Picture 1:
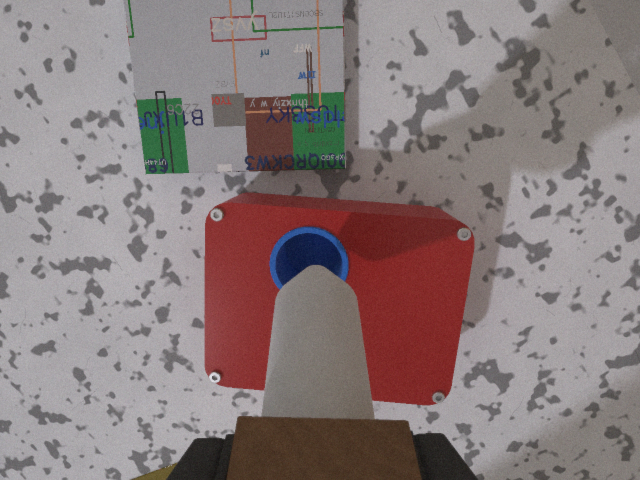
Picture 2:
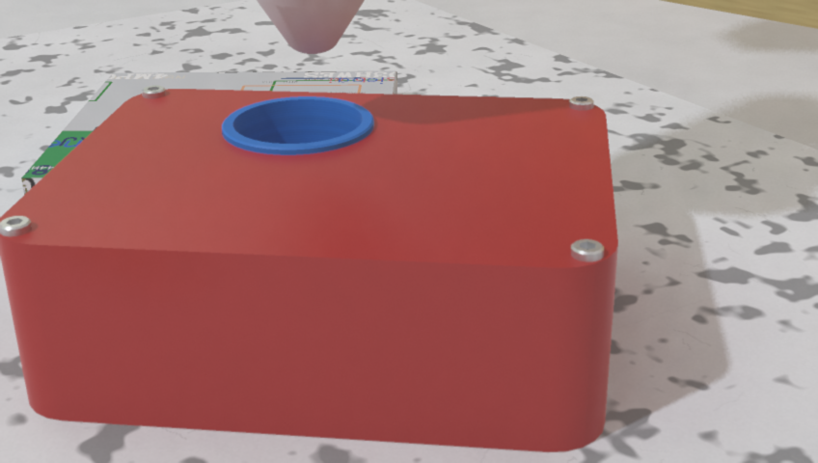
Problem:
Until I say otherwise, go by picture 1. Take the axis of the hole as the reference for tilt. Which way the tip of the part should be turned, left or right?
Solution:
It should be turned to the right.
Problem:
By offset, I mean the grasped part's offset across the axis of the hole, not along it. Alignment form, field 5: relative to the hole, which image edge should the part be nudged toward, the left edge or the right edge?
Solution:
Left edge
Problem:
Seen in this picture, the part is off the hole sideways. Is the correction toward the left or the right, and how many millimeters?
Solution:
Toward the left, 3.7 mm
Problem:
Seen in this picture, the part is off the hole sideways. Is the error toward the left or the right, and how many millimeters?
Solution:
Toward the right, 3.7 mm
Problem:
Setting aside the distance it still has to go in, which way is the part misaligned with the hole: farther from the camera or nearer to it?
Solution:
Nearer
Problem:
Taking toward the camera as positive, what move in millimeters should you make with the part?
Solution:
-2.2 mm
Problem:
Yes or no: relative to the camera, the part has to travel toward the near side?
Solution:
No
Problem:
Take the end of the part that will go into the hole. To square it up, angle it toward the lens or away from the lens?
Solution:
Away from the lens
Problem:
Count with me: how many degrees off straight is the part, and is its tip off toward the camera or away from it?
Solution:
17.4 degrees, toward the camera.
